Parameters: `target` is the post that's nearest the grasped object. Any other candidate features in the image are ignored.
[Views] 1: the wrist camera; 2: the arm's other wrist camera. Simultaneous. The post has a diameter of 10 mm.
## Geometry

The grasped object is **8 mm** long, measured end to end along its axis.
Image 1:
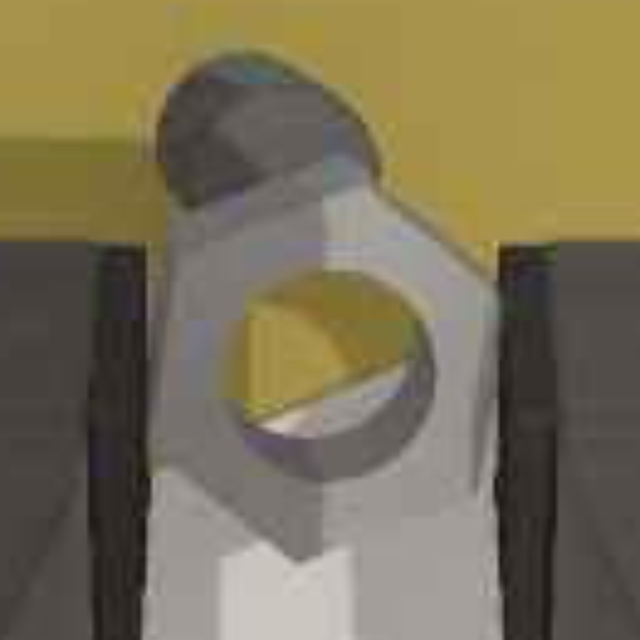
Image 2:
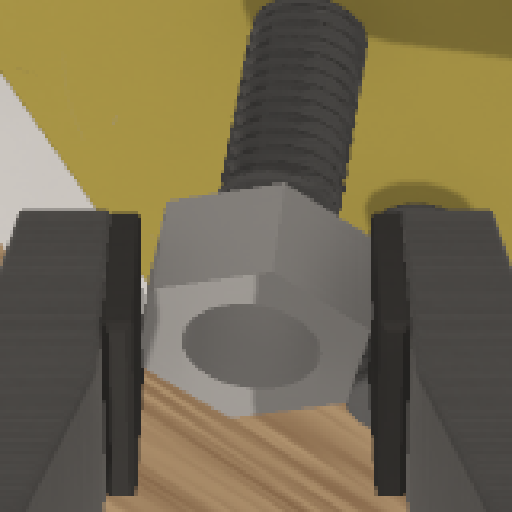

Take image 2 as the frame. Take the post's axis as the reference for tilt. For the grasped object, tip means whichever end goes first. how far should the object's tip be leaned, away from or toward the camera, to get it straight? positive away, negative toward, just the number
-4.3°

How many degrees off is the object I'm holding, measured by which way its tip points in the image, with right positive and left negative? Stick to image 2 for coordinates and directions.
-1.9°

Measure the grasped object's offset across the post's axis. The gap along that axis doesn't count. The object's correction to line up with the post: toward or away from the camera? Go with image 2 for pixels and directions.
Away
